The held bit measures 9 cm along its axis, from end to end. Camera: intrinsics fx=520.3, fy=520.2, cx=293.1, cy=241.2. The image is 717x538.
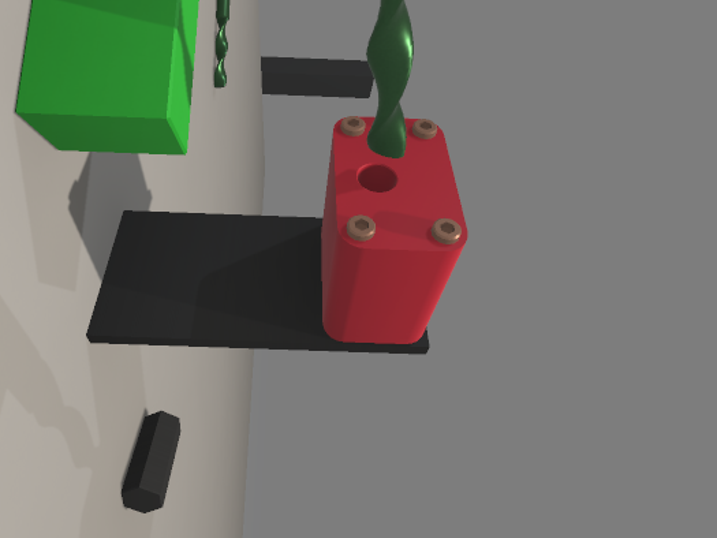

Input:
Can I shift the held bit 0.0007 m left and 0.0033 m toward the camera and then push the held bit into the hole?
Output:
No. Swing the held bit's rear end 8° right and 5° away from the camera, pivoting on its leading end. Then make that move, and push it straight in.

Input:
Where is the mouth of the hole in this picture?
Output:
(377, 177)

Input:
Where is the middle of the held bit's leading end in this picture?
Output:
(385, 150)

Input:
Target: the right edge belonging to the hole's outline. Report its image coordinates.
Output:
(396, 181)

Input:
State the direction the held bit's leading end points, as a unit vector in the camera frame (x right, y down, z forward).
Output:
[0.11, 0.58, 0.80]

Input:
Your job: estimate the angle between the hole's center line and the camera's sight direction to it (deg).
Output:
47°

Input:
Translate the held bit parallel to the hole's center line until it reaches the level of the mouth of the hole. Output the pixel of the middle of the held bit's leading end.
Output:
(381, 169)

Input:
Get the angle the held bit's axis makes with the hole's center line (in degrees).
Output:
9°
